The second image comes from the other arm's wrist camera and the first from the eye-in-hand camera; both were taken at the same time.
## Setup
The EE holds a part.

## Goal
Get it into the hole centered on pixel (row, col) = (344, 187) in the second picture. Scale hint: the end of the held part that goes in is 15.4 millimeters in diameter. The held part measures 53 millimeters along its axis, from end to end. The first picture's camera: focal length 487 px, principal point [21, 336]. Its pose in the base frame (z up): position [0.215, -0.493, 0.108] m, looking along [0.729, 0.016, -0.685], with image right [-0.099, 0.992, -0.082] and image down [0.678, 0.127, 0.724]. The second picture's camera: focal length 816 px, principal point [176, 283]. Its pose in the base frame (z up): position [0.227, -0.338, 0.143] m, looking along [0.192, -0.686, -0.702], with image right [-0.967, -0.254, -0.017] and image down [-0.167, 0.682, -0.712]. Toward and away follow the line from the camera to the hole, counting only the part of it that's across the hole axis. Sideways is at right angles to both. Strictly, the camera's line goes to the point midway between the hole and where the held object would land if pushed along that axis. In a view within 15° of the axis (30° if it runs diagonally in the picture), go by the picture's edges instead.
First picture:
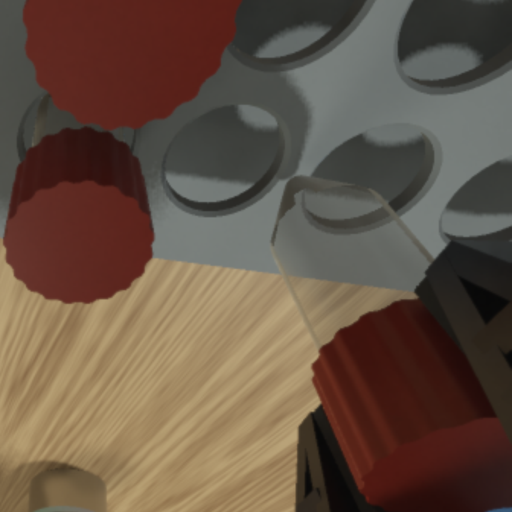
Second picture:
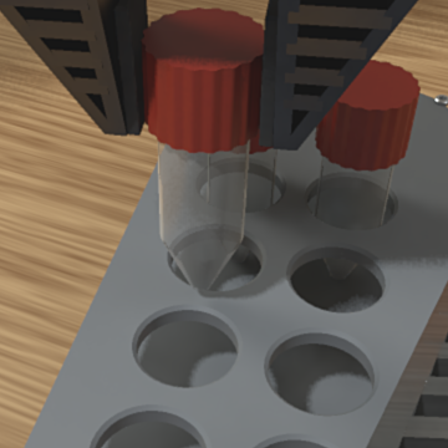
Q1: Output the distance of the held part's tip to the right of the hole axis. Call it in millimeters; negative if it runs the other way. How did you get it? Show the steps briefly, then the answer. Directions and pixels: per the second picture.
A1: Tip at [200, 284], hole at [187, 344]
Gap along the axis ≈ 3.0 mm
Pushed straight in, it lands at [200, 295]
Its miss has a component of 13.7 px to the right
Scale that way ≈ 5.17 px/mm
Offset = 13.7 / 5.17 = 2.6 mm
Answer: 2.6

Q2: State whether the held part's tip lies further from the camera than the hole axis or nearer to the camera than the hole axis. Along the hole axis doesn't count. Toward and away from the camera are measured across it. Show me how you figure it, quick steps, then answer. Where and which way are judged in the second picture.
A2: The second picture: tip at [200, 284], hole at [187, 344]
The first picture: tip at [297, 185], hole at [368, 183]
Let g be the gap along the axis, d the offset away from the second picture's camera, and s the offset to the right in the second picture
s ≈ 2.6 mm
In the second picture it looks 11.7 mm out along the axis: 0.66 g + 0.75 d - 0.01 s = 11.7
In the first picture it looks -6.3 mm out along the axis: 0.64 g - 0.52 d - 0.56 s = -6.3
Solving: g = 3.0 mm, d = 13.0 mm
Answer: further

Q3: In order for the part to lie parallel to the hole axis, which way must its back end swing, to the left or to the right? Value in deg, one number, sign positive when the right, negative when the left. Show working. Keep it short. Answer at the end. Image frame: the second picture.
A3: Tip at [200, 284]
50 mm back along its center line: [205, 54]
If it were straight, that would be at [202, 52]
The difference has a component of 2.7 px to the right
At about 6.53 px/mm, that's 2.7 / 6.53 = 0.4 mm
Its back end leans asin(0.4 / 50) = 0° that way
Answer: 0

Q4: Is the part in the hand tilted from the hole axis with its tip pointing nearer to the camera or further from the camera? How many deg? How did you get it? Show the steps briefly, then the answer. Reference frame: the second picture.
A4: Tip at [200, 284]
50 mm back along its center line: [205, 54]
If it were straight, that would be at [202, 52]
The difference has a component of 1.5 px nearer to the camera
At about 3.27 px/mm, that's 1.5 / 3.27 = 0.5 mm
Its back end leans asin(0.5 / 50) = 1° that way, so its tip points further from the camera
Answer: further, 1°
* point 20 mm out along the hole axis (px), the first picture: [425, 254]
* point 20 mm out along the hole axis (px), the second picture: [186, 266]
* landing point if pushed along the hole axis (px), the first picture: [291, 176]

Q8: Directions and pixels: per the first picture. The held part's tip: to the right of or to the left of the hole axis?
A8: left

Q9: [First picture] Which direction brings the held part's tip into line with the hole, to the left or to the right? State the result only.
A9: right
